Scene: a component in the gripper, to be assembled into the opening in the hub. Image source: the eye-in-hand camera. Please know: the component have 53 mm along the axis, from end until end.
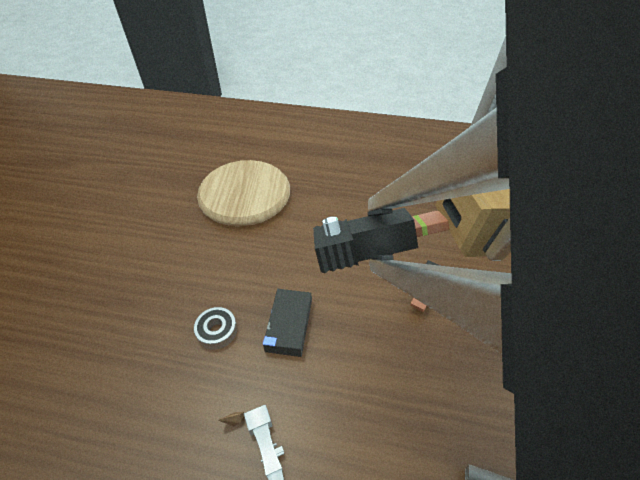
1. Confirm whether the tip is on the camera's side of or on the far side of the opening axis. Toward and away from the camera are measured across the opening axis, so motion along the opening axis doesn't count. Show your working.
Tip at (443, 219), opening at (451, 210)
Gap along the axis ≈ 1.7 mm
Pushed straight in, it lands at (447, 219)
Its miss has a component of 4.4 px away from the camera
Scale that way ≈ 1.31 px/mm
Offset = 4.4 / 1.31 = 3.4 mm
=> Far side
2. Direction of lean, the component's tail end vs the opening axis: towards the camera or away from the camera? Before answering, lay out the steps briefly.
If it were straight, the component would be seen about 61° from end-on
It's seen about 75° from end-on
Its tail end leans 75 - 61 = 14° away from the camera, so its tip points towards the camera
=> Away
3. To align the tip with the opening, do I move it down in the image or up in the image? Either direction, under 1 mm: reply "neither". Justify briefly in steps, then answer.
Tip at (443, 219), opening at (451, 210)
Gap along the axis ≈ 1.7 mm
Pushed straight in, it lands at (447, 219)
Its miss has a component of 8.9 px down in the image
Scale that way ≈ 2.49 px/mm
Offset = 8.9 / 2.49 = 3.6 mm
=> Up
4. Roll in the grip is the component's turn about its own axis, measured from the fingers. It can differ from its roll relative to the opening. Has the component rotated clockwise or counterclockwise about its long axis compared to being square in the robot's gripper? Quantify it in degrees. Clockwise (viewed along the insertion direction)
Clockwise, 22°
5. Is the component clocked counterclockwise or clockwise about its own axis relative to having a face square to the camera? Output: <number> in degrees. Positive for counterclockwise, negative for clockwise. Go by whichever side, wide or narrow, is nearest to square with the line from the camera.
-23
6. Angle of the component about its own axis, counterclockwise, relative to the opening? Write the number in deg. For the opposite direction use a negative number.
+25
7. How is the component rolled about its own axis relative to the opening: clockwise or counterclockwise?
Counterclockwise
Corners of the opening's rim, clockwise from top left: (447, 192), (462, 217), (456, 229), (441, 204)
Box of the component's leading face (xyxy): [438, 210, 449, 229]
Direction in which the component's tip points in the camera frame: [0.97, -0.23, -0.05]
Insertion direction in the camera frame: [0.98, -0.03, 0.20]
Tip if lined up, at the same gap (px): (447, 210)
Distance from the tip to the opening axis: 4.9 mm
